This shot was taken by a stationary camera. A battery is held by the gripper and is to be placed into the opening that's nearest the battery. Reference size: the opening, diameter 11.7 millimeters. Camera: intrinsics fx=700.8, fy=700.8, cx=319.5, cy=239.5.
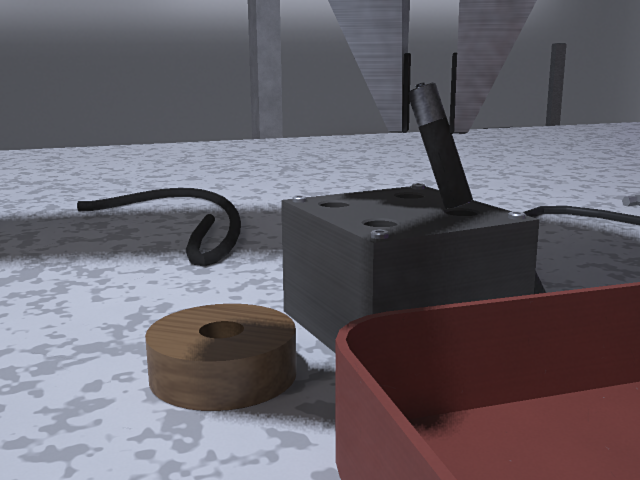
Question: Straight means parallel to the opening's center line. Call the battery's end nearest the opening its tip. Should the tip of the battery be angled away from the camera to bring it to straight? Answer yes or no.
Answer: yes
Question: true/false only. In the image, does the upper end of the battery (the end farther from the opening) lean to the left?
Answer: true
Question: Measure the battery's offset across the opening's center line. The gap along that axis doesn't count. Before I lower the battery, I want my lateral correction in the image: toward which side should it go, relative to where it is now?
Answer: The right.
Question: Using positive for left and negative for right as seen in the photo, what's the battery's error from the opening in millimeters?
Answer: +1.0 mm
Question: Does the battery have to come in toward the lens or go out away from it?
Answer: out
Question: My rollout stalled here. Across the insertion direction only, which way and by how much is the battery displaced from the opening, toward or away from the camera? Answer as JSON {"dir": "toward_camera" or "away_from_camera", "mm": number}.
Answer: {"dir": "toward_camera", "mm": 4.7}
